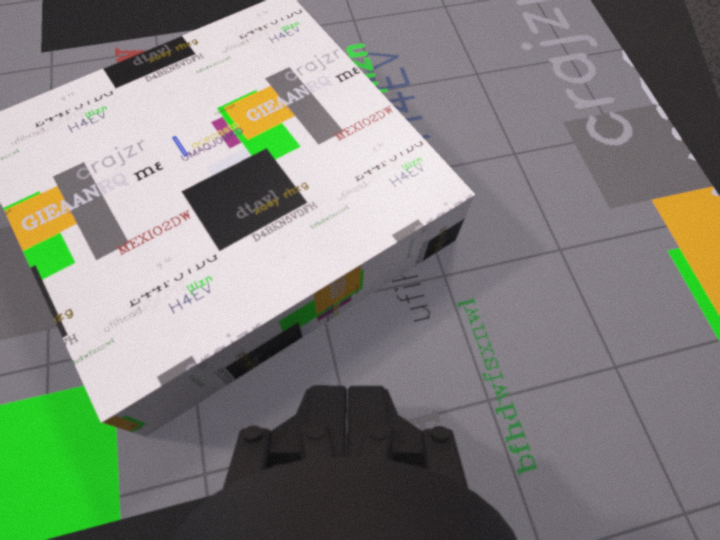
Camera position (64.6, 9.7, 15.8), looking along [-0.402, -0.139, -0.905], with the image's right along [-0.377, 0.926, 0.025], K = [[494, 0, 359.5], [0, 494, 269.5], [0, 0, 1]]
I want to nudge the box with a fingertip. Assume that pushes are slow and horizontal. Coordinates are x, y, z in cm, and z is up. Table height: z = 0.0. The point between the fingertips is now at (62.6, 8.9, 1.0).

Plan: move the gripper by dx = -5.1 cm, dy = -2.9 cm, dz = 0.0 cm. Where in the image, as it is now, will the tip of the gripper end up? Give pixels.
(326, 241)

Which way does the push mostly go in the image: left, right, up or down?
up

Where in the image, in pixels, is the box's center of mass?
(225, 186)

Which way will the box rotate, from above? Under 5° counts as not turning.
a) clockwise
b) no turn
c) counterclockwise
c

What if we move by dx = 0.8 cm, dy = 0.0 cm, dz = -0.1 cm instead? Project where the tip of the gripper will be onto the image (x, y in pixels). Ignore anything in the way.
(337, 445)
